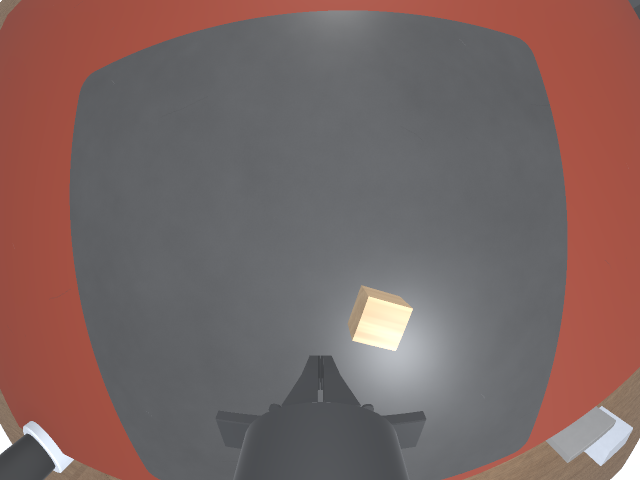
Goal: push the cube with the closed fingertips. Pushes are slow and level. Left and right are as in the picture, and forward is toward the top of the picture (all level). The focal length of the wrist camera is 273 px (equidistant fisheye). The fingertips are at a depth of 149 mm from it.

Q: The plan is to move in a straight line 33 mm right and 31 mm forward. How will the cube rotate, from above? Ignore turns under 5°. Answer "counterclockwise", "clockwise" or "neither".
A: clockwise

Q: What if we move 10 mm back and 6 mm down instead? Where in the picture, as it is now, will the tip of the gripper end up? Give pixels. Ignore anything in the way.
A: (320, 369)
